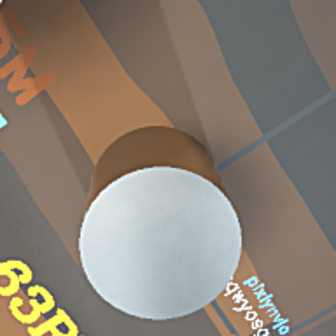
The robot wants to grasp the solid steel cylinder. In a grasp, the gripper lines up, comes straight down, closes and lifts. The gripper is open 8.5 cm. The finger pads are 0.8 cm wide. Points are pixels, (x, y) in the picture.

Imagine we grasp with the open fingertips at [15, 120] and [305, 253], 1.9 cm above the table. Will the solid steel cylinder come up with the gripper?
Yes
